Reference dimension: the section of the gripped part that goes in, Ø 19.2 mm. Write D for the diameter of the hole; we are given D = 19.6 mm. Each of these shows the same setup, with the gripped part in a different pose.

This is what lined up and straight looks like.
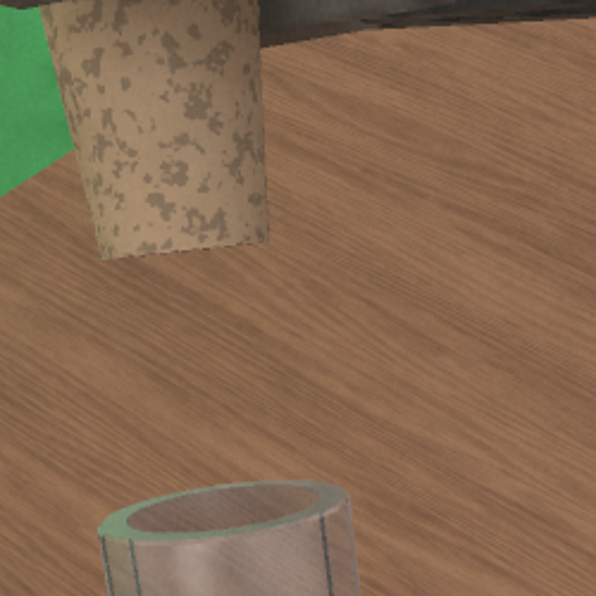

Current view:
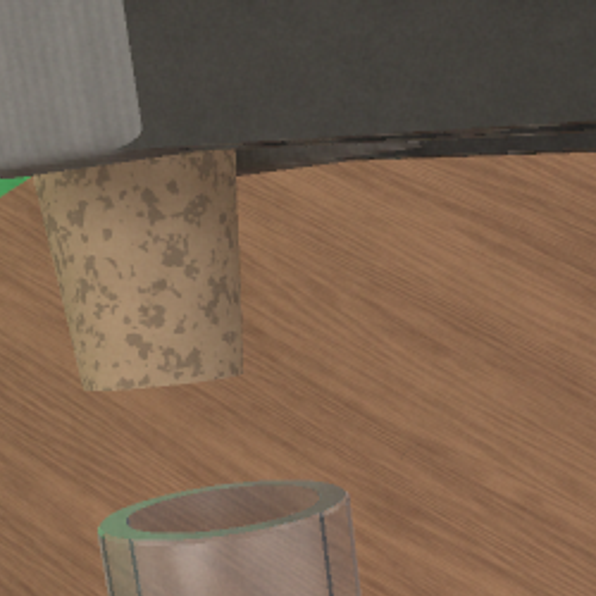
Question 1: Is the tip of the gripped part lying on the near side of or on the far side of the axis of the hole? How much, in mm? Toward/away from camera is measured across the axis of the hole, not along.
3 mm to the far side
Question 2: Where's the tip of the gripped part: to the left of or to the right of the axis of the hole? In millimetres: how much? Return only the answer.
4 mm left
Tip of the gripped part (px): (164, 381)

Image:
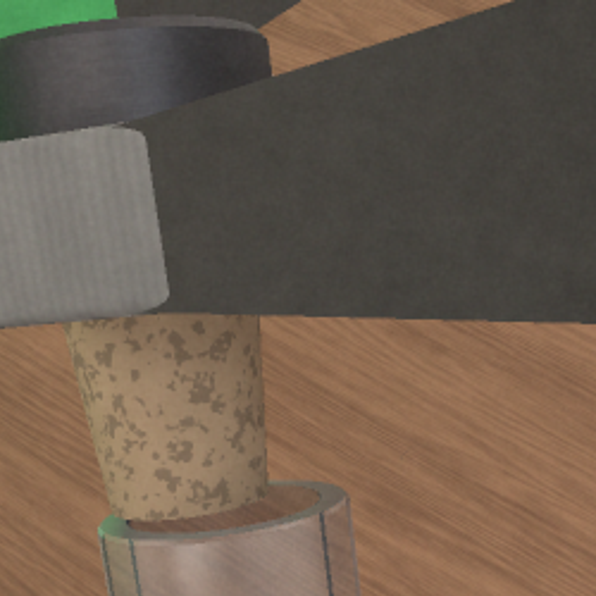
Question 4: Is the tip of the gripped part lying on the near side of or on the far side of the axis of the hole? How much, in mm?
2 mm to the far side
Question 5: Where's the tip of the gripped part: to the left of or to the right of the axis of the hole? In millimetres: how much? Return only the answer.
3 mm left
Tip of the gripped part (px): (190, 500)

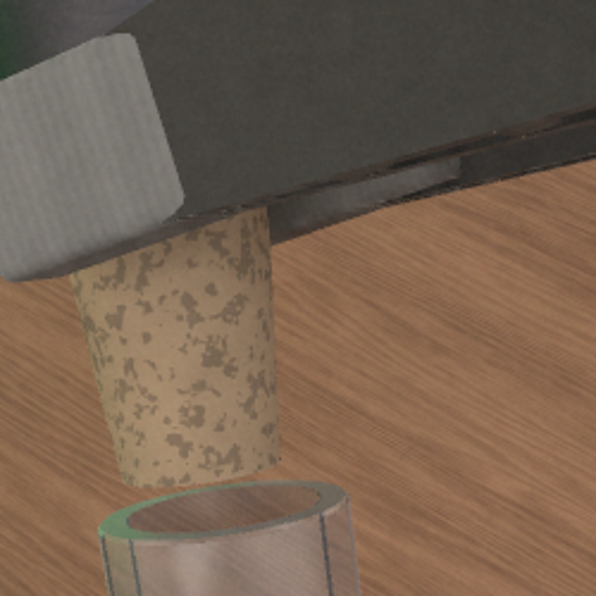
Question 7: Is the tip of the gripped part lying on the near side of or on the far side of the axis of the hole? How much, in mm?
1 mm to the far side
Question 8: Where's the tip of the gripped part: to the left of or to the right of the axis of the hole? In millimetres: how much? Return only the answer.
2 mm left
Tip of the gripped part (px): (202, 469)
